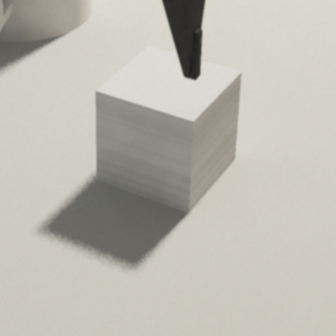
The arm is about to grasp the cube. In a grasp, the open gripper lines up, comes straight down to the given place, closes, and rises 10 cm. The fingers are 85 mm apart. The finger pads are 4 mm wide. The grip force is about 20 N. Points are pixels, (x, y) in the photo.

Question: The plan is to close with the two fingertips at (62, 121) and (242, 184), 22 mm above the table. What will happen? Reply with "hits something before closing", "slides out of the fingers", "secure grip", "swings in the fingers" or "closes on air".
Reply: secure grip
